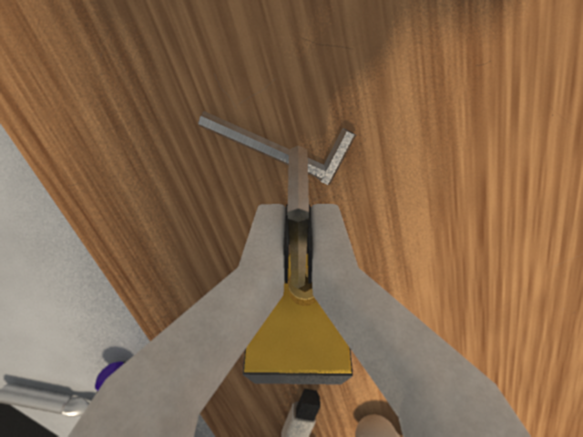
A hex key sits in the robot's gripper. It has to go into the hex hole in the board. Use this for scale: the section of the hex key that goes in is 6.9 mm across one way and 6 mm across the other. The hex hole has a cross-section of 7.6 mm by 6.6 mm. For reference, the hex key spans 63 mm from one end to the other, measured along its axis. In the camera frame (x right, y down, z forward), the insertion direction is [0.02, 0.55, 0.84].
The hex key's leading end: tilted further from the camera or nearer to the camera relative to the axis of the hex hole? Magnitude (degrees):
0°
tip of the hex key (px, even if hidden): (298, 281)
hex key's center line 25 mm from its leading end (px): (298, 257)
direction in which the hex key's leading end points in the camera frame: [0.02, 0.55, 0.84]
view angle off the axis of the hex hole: 21°
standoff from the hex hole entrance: 1 mm
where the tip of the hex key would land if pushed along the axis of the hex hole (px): (298, 282)
